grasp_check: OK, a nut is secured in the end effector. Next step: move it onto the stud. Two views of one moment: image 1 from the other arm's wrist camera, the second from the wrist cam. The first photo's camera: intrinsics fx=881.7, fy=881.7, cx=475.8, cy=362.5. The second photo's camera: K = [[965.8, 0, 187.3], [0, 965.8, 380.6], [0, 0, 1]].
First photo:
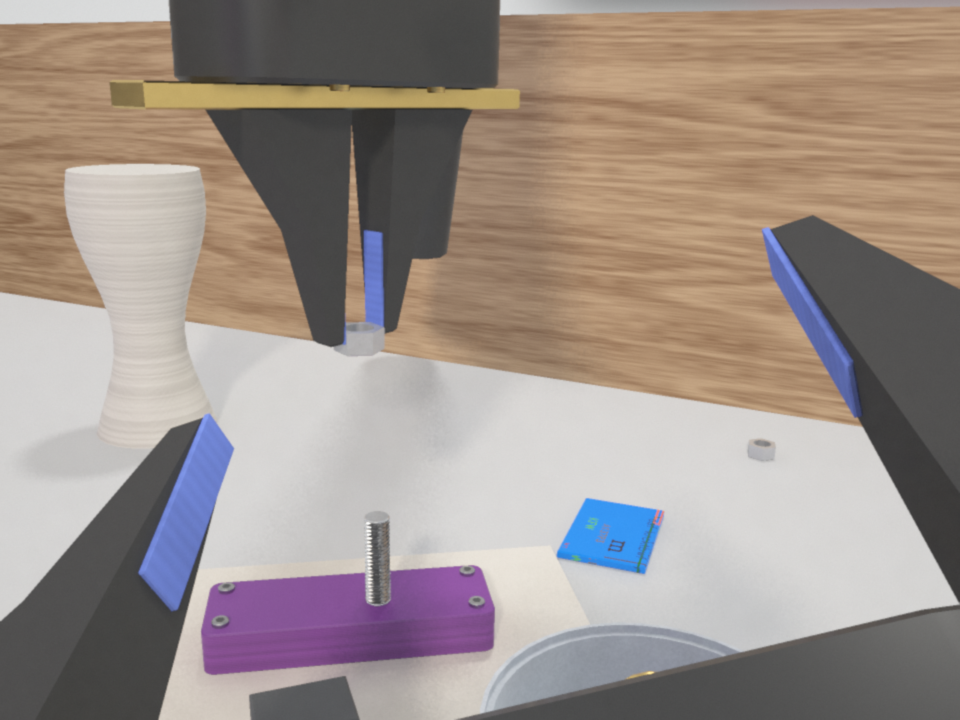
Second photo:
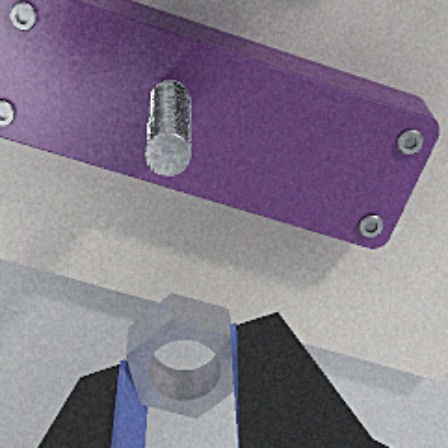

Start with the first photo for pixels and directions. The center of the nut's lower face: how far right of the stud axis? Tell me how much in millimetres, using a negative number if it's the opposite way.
-4

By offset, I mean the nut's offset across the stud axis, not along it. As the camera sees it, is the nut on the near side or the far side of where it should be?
the far side

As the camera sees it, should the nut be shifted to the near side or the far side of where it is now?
the near side

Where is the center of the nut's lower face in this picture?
(359,350)

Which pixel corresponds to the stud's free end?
(376,516)

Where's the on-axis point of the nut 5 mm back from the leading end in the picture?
(358,333)

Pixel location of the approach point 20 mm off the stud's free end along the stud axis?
(375,456)

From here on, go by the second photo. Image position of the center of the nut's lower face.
(184,341)

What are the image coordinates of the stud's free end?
(168,155)

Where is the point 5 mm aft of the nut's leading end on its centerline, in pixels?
(184,362)

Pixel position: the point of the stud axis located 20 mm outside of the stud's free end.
(165,203)

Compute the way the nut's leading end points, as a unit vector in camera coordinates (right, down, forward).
[0.00, -0.56, 0.83]

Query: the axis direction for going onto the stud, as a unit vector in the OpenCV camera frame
[0.00, -0.56, 0.83]

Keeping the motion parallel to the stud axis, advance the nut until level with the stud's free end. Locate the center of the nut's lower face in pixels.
(185,180)

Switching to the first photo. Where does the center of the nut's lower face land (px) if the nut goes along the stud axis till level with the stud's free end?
(362,512)

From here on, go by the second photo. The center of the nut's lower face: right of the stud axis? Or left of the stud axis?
Right

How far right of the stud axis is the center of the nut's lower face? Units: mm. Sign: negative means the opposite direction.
3
